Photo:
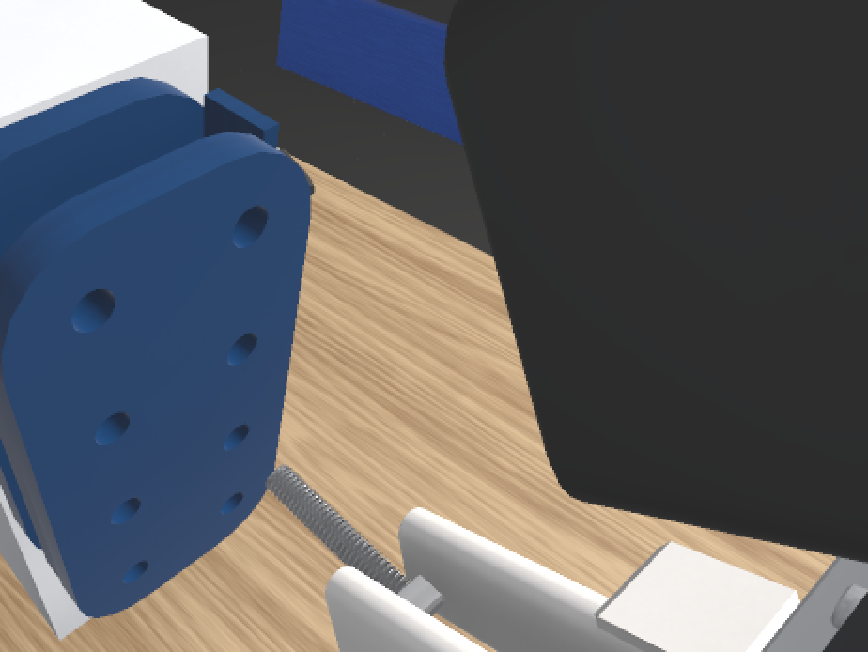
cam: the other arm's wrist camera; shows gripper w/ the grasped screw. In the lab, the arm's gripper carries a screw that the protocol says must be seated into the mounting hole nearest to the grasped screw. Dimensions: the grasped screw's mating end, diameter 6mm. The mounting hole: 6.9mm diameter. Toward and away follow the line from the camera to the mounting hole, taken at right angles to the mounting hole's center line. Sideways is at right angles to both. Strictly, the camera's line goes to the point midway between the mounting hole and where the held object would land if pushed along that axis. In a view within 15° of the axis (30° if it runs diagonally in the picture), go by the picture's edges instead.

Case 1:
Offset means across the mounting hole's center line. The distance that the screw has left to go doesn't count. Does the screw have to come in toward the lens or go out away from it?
out
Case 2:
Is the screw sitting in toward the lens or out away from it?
in
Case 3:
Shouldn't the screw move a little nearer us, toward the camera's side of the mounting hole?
No
